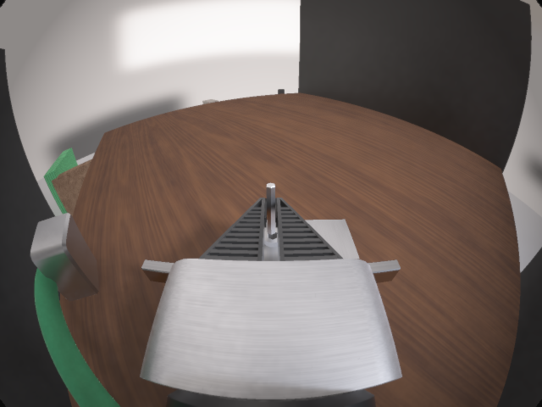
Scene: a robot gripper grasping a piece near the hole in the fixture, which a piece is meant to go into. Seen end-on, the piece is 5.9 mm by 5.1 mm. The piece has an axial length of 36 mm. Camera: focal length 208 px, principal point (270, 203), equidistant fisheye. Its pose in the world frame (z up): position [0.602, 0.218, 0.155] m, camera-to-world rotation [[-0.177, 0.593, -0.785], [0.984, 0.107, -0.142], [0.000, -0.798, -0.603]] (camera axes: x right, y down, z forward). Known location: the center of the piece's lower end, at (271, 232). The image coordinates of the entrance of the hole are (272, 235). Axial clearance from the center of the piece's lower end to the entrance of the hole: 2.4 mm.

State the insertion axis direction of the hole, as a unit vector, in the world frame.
[0.00, 0.00, -1.00]
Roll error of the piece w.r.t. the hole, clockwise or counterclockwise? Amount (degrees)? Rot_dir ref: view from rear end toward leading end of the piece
Hard to tell from this view: probably between 26° clockwise and 11° counterclockwise. A closer look or another angle would help.
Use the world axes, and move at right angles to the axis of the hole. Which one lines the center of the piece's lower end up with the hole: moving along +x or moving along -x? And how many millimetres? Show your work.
Move right ≈ 1.0 mm, along [-0.17, 0.99, 0.00]
Move farther from the camera ≈ -0.6 mm, along [-0.99, -0.17, 0.00]
x: 1.0 × -0.17 + -0.6 × -0.99 = 0.4 mm
=> 0.4 mm +x
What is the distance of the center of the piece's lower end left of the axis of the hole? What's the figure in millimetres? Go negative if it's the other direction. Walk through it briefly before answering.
Leading end at (271, 232), hole at (272, 235)
Gap along the axis ≈ 2.4 mm
Pushed straight in, it lands at (271, 234)
Its miss has a component of 1.5 px left
Scale that way ≈ 1.47 px/mm
Offset = 1.5 / 1.47 = 1.0 mm
=> 1.0
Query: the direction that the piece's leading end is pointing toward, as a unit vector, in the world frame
[0.07, 0.02, -1.00]
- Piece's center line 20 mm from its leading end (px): (271, 207)
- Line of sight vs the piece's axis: 49°
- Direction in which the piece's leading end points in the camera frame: [0.01, 0.84, 0.55]
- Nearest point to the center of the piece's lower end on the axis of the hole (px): (272, 232)
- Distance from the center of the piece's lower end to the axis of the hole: 1.2 mm
